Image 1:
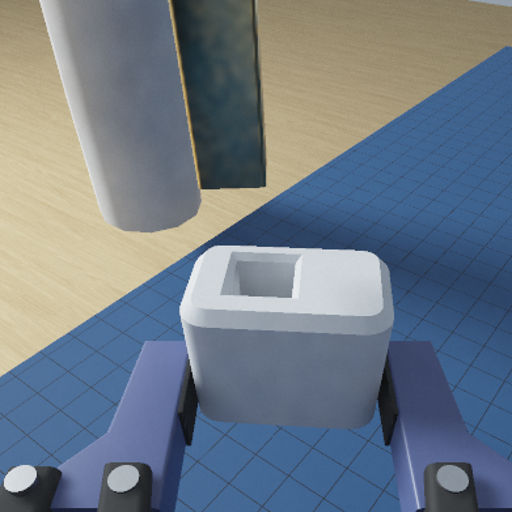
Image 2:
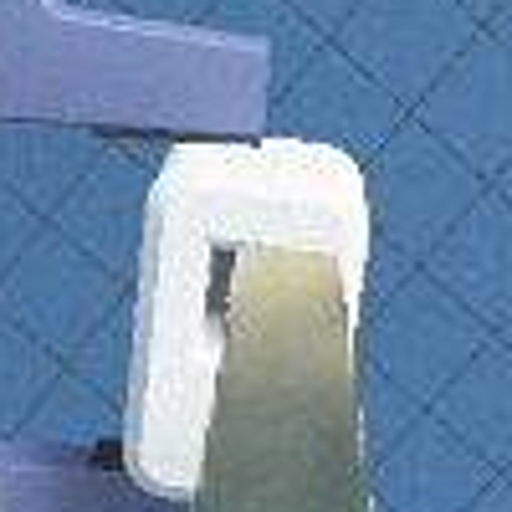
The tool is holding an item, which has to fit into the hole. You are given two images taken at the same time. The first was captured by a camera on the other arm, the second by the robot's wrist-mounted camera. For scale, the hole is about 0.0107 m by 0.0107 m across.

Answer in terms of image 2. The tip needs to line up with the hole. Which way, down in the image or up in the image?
Down
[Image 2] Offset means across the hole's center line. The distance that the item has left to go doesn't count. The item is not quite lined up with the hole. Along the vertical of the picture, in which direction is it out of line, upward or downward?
Upward
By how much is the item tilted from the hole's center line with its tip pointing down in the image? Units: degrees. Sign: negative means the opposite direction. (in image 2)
1.4
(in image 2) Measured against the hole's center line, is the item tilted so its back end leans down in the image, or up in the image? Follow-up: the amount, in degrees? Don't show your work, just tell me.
Up, 1.4°
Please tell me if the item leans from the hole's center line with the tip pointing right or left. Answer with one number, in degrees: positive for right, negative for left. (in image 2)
-0.5
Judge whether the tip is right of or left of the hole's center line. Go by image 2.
Right
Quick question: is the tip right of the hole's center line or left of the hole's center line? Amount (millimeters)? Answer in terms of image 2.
Right, 3.5 mm
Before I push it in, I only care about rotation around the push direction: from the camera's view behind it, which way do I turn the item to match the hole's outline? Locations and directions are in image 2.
Clockwise
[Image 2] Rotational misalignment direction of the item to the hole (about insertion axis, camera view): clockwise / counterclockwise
counterclockwise
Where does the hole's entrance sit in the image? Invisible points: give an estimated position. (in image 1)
[263, 273]
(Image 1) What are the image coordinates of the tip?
[234, 173]
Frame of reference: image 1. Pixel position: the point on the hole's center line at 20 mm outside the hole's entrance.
[257, 155]
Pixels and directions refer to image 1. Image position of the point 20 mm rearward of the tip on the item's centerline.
[216, 10]
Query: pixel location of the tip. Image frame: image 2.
[287, 304]
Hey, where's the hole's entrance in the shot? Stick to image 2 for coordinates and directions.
[255, 307]
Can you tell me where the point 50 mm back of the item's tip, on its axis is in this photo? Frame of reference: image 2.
[283, 442]
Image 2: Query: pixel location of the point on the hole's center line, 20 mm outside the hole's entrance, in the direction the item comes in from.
[249, 354]
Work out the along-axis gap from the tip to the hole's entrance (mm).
15.9 mm
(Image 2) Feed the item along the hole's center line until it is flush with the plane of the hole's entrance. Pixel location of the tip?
[289, 270]
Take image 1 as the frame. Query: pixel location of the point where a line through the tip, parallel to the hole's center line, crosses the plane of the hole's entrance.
[241, 262]
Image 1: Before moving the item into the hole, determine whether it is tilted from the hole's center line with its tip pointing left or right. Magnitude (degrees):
Right, 1.3°
